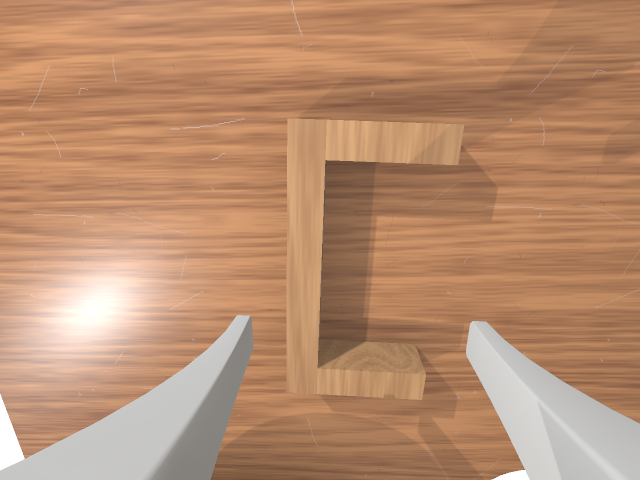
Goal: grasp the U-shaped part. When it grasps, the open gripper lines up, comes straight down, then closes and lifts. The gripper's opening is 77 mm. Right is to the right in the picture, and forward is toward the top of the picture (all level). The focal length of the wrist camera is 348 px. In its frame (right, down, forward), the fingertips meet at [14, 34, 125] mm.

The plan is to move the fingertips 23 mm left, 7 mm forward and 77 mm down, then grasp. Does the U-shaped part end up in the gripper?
Yes.

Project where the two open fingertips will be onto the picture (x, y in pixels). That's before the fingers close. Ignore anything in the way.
[242, 244] and [377, 246]
